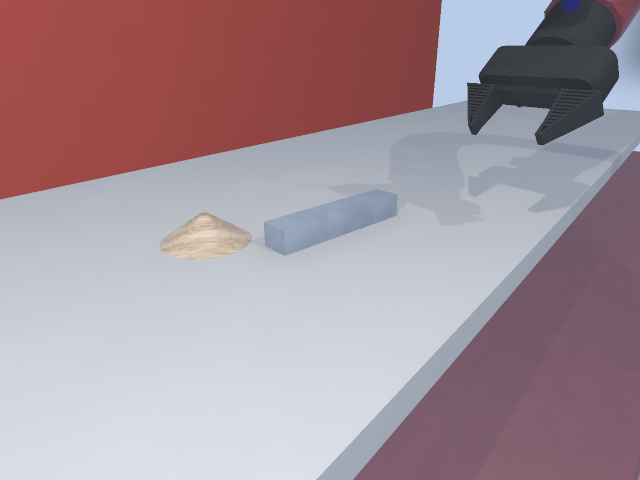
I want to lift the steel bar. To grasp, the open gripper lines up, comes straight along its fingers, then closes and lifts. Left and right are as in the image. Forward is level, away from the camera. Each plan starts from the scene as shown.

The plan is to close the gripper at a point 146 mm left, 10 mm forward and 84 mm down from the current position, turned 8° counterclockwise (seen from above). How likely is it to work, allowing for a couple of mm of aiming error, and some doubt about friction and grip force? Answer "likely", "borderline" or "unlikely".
likely

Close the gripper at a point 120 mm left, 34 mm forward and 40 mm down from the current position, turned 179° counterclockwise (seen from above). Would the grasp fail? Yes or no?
Yes

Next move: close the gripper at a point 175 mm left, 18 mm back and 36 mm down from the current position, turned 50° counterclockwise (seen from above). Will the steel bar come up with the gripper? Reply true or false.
false

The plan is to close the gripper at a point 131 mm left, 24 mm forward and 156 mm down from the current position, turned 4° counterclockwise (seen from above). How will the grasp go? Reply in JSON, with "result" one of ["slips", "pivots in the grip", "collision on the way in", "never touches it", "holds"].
{"result": "collision on the way in"}

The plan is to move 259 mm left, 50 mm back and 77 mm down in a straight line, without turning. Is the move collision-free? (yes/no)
no

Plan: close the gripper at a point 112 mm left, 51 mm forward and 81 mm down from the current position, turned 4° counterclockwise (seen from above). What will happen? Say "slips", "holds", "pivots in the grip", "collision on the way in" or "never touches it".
pivots in the grip

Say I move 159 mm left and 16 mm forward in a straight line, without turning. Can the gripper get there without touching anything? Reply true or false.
true
